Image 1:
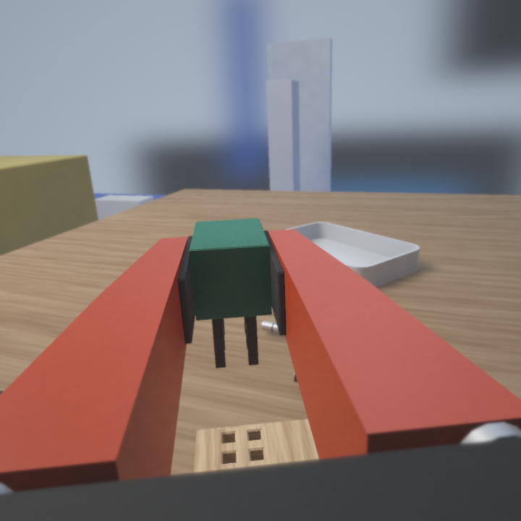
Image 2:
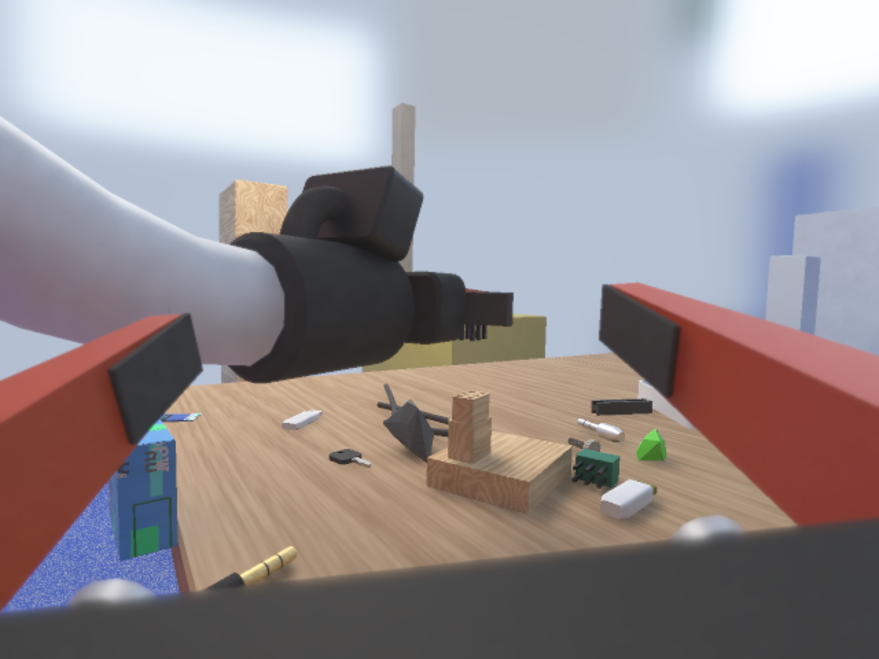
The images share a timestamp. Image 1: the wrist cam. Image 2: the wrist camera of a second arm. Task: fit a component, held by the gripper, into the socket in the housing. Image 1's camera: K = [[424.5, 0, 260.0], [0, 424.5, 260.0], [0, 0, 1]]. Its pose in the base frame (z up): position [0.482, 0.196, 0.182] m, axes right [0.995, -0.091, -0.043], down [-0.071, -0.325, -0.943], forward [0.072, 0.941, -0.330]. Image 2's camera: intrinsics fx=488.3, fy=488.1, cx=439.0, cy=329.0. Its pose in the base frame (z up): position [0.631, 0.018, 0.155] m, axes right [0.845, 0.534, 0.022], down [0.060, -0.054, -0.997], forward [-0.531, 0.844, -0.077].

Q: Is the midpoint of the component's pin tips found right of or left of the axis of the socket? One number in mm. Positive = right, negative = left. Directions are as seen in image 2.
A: 0.1
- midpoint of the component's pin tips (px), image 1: (235, 346)
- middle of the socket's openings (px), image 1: (243, 455)
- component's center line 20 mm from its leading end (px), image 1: (231, 275)
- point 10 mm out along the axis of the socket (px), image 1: (241, 427)
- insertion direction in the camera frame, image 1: [0.04, 0.94, 0.33]
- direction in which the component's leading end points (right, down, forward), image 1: [0.04, 0.94, 0.33]
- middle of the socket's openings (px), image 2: (471, 394)
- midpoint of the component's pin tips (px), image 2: (472, 339)
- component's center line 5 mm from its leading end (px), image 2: (473, 331)
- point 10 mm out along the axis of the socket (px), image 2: (471, 379)
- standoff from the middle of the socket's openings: 36.0 mm
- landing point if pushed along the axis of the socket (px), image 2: (471, 394)
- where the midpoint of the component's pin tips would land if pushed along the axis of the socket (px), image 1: (243, 455)
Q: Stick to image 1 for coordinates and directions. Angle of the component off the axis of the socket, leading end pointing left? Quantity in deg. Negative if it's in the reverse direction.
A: 0
